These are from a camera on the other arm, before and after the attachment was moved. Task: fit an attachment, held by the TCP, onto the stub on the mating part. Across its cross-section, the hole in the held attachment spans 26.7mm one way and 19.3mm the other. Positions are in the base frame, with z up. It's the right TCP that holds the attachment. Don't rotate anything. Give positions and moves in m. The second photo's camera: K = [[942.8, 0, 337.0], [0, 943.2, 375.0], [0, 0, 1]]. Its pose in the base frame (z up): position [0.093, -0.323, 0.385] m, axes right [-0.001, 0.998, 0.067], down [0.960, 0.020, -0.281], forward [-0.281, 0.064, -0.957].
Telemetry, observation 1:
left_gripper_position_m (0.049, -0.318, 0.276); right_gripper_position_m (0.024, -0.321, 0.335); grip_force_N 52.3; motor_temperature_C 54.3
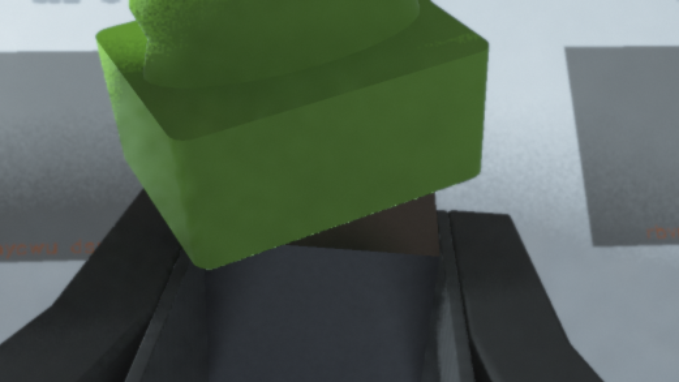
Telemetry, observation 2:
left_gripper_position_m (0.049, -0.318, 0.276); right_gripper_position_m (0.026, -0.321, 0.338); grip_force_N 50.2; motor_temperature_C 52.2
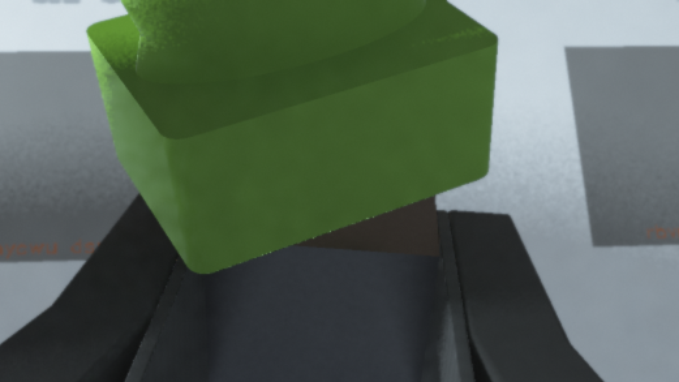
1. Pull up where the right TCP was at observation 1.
(0.024, -0.321, 0.335)
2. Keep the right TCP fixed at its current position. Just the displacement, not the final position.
(0.000, 0.000, 0.000)
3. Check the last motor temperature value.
52.2 C
